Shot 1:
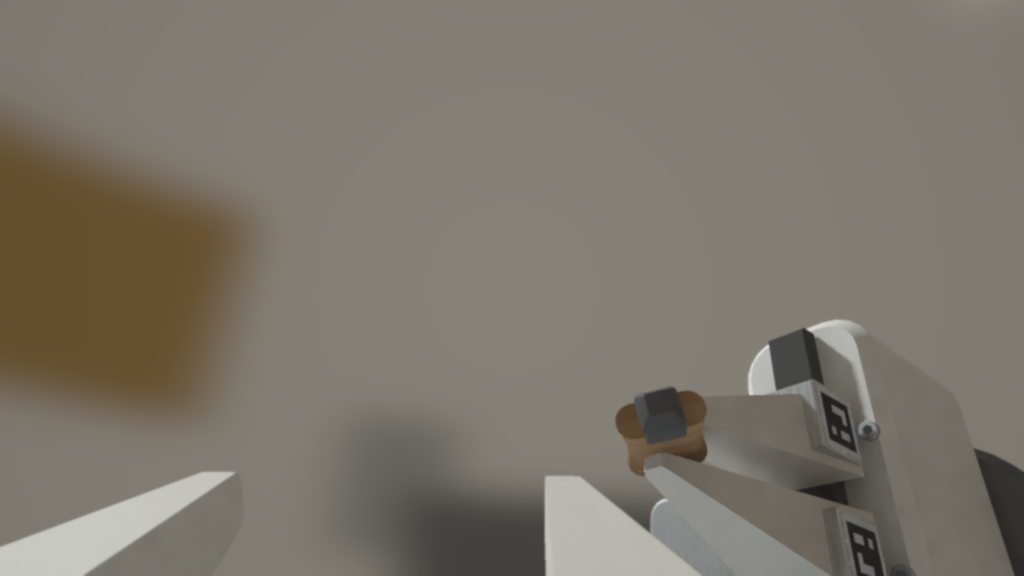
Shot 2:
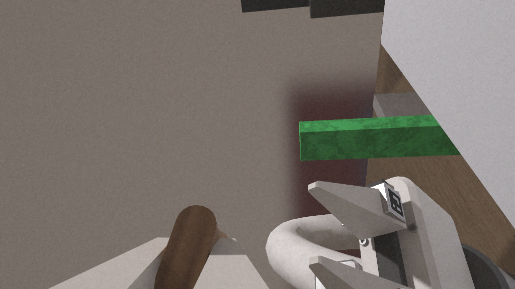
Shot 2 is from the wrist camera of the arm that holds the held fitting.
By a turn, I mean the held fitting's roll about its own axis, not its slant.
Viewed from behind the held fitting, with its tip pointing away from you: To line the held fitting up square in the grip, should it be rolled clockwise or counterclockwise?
counterclockwise
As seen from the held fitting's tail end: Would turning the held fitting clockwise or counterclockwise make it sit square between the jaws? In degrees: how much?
13 degrees counterclockwise
